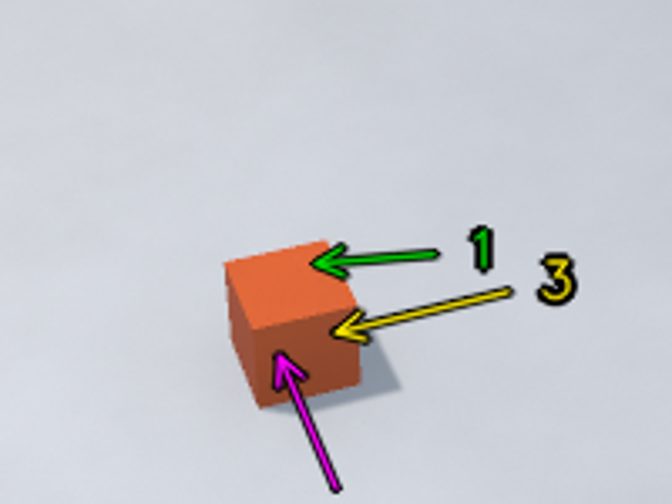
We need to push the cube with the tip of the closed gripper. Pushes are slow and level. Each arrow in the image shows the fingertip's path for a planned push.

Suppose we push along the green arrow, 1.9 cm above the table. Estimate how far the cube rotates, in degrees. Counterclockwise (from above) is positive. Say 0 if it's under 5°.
23
